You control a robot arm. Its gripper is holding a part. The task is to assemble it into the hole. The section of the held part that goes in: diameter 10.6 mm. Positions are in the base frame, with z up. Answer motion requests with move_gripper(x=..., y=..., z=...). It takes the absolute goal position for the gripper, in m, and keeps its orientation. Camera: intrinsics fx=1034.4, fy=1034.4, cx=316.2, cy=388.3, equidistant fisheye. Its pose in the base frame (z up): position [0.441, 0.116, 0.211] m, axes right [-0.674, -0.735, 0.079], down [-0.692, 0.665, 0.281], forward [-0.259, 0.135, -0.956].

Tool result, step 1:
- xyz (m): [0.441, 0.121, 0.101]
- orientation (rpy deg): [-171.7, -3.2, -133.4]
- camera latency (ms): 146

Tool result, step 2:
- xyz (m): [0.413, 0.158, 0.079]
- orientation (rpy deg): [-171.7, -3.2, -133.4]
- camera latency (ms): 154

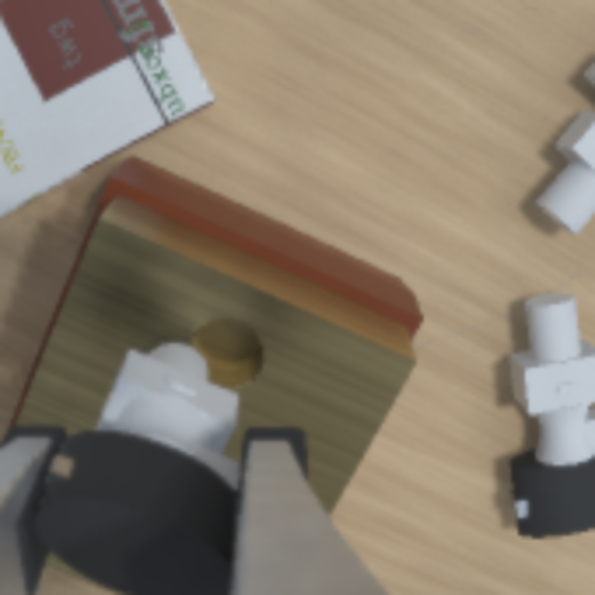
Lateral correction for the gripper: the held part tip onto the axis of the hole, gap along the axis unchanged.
move_gripper(x=0.409, y=0.151, z=0.080)
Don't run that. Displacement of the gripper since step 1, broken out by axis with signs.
[-0.028, 0.037, -0.022]
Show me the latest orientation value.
[-171.7, -3.2, -133.4]
